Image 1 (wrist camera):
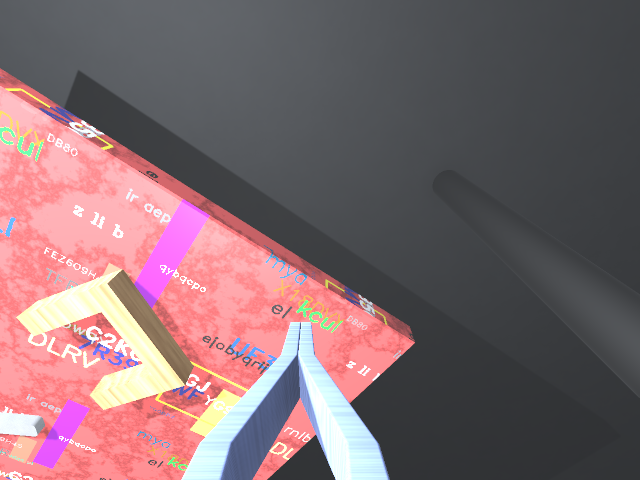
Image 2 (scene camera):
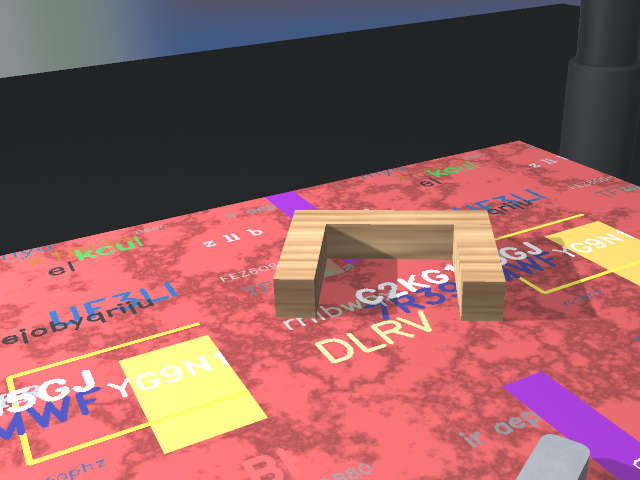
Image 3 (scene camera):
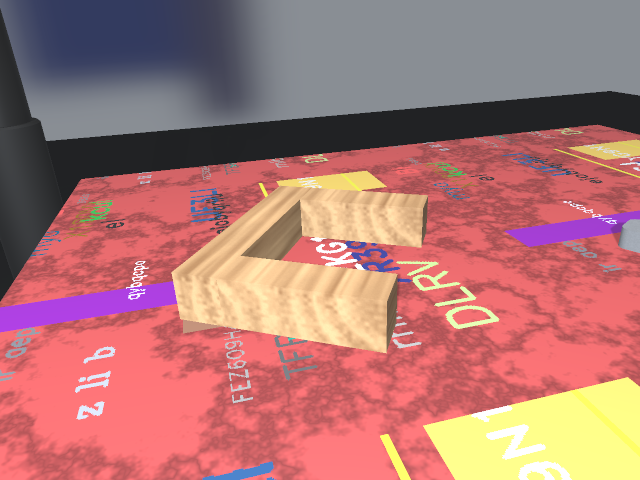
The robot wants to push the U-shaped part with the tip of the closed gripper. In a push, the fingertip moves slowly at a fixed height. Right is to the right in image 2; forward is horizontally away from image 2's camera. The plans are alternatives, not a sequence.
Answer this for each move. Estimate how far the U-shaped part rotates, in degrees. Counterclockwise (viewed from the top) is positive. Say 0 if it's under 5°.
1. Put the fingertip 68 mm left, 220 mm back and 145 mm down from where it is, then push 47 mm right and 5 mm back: 0
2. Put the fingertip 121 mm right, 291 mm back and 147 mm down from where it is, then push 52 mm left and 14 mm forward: -11
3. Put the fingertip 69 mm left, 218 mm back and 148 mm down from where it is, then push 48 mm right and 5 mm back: 0
